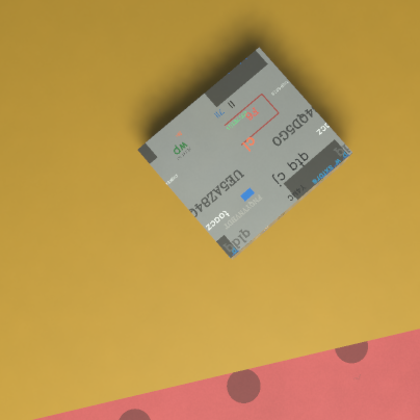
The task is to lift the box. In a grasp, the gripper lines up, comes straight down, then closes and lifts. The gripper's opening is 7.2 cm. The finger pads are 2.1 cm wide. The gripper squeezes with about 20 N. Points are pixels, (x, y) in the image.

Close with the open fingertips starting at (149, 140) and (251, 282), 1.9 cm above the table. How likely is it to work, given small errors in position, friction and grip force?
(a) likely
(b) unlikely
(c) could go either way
c
